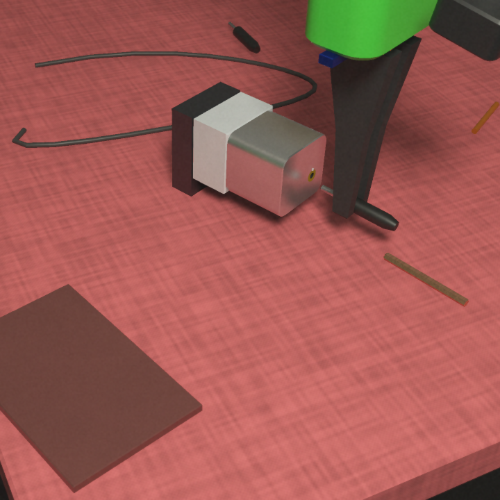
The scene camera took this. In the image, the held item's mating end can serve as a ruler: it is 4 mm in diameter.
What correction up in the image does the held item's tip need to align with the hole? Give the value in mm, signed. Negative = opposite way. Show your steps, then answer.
Tip at [321, 187], hole at [311, 175]
Gap along the axis ≈ 9.0 mm
Pushed straight in, it lands at [310, 182]
Its miss has a component of 6.2 px down in the image
Scale that way ≈ 1.49 px/mm
Offset = 6.2 / 1.49 = 4.2 mm
=> 4.2
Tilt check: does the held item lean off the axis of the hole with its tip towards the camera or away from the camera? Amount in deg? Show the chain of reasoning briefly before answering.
If it were straight, the held item would be seen about 65° from end-on
It's seen about 70° from end-on
Its rear end leans 70 - 65 = 5° away from the camera, so its tip points towards the camera
=> towards, 5 deg
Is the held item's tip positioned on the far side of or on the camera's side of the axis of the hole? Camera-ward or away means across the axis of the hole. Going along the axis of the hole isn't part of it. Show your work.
Tip at [321, 187], hole at [311, 175]
Gap along the axis ≈ 9.0 mm
Pushed straight in, it lands at [310, 182]
Its miss has a component of 2.0 px away from the camera
Scale that way ≈ 0.65 px/mm
Offset = 2.0 / 0.65 = 3.1 mm
=> far side
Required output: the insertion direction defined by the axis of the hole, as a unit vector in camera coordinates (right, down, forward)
[-0.78, -0.42, 0.46]
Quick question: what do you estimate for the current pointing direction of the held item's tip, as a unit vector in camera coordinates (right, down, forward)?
[-0.80, -0.46, 0.38]
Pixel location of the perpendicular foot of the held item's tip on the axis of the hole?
[322, 180]
